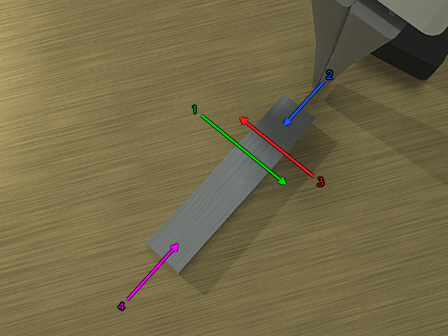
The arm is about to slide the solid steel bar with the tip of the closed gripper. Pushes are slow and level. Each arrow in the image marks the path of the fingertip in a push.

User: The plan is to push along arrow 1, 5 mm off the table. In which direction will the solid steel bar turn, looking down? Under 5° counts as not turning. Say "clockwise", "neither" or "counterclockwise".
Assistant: clockwise

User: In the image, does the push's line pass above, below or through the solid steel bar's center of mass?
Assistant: Above it

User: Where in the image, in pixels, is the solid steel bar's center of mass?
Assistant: [232, 182]

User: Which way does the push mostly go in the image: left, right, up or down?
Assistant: right
